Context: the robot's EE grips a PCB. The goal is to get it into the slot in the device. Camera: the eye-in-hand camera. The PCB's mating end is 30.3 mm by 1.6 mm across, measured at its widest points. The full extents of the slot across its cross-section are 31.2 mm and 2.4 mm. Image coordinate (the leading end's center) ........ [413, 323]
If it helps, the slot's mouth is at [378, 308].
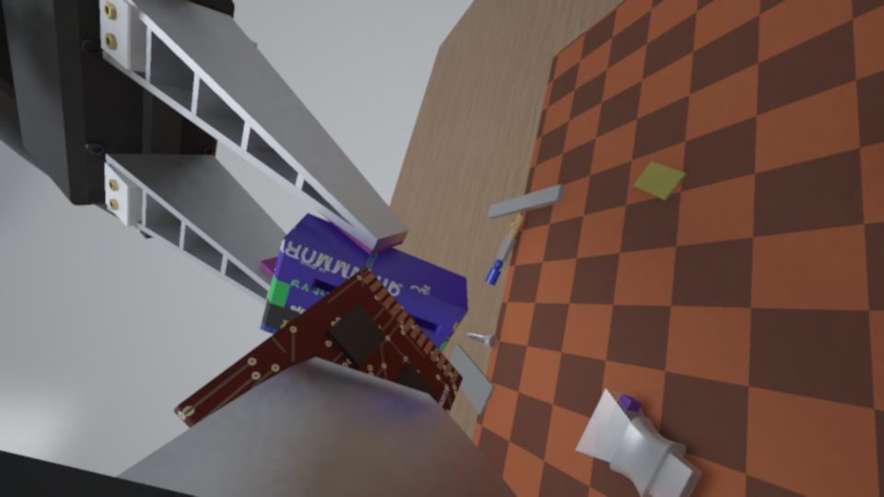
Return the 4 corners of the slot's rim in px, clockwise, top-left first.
[316, 280], [439, 326], [435, 333], [313, 288]
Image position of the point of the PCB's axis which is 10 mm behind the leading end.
[391, 352]
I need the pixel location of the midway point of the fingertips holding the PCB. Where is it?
[359, 400]
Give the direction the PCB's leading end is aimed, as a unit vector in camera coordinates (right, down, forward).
[0.32, -0.35, 0.88]
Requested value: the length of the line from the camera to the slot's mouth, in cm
8.6 cm
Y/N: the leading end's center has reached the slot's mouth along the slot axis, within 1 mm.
No
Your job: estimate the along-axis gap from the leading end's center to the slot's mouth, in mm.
11
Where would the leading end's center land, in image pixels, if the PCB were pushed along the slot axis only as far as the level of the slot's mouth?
[418, 291]
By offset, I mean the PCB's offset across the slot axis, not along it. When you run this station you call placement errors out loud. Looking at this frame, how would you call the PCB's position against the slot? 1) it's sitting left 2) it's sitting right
2
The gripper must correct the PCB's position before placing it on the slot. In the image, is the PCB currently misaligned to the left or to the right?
To the right
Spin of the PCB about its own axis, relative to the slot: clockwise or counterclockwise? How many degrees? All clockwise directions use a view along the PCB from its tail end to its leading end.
21 deg clockwise
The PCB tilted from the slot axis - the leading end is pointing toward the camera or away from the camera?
Away
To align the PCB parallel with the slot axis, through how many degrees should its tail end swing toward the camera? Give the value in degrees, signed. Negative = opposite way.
-4
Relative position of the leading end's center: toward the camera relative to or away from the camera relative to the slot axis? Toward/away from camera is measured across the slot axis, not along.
Toward
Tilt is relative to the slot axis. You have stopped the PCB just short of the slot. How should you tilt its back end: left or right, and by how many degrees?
Right, 18°
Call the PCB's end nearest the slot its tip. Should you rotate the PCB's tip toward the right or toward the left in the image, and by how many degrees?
Toward the left, 18°
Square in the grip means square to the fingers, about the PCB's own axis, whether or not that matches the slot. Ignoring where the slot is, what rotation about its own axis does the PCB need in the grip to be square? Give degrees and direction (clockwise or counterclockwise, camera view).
21° counterclockwise
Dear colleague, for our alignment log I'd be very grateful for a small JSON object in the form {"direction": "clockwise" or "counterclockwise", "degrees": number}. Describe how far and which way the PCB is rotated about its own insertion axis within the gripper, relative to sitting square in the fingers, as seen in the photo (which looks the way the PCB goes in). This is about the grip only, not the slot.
{"direction": "clockwise", "degrees": 21}
